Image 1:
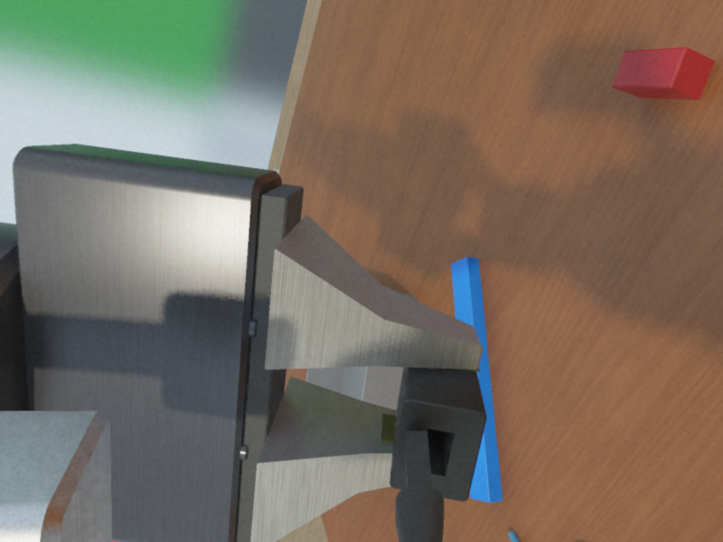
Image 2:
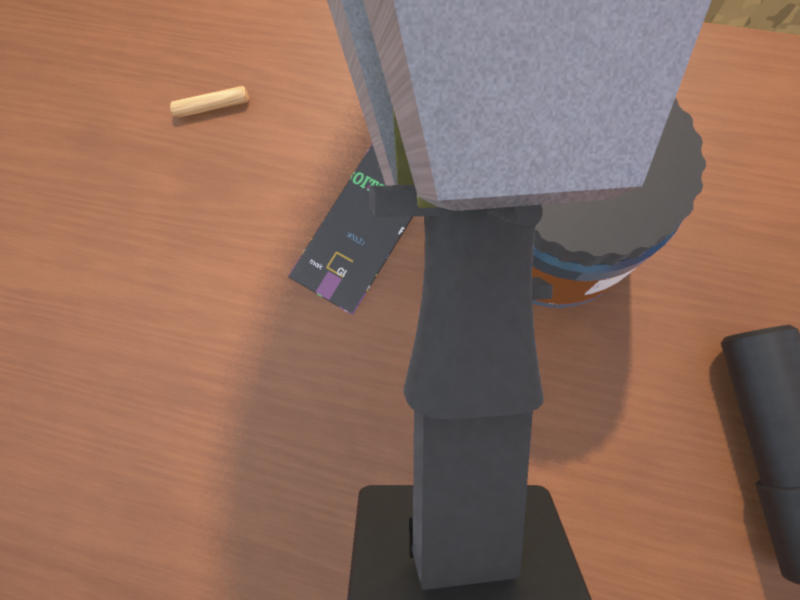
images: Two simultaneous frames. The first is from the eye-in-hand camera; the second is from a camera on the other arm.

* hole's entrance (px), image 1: (436, 452)
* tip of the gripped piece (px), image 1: (416, 449)
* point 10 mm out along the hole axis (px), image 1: (437, 484)
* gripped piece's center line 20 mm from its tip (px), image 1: (419, 519)
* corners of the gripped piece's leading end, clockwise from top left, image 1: (406, 430), (426, 431), (426, 467), (406, 467)
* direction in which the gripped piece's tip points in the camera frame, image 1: [0.08, -0.27, 0.96]
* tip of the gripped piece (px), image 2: (464, 567)
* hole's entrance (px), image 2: (461, 536)
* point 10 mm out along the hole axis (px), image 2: (464, 456)
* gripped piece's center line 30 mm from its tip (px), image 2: (477, 269)
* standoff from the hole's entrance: 0.3 mm
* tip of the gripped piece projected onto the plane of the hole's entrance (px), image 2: (464, 569)
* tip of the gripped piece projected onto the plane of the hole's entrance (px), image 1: (416, 448)
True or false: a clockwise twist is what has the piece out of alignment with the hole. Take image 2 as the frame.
False
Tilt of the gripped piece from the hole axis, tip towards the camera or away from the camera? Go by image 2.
towards
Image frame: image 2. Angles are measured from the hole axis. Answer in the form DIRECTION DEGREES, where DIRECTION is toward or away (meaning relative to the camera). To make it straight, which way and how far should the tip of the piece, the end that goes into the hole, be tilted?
away 3
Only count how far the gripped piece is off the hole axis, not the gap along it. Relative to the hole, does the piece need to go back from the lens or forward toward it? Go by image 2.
Back from the lens, 4.3 mm.
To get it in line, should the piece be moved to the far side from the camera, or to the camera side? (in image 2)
To the far side from the camera, 4.3 mm.
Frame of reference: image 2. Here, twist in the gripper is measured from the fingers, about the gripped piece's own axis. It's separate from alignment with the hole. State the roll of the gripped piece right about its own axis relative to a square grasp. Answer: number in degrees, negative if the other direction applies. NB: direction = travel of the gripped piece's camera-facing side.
0
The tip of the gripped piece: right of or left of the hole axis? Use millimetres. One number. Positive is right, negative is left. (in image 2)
0.5
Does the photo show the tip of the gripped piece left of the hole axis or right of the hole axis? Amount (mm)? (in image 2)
right, 0.5 mm
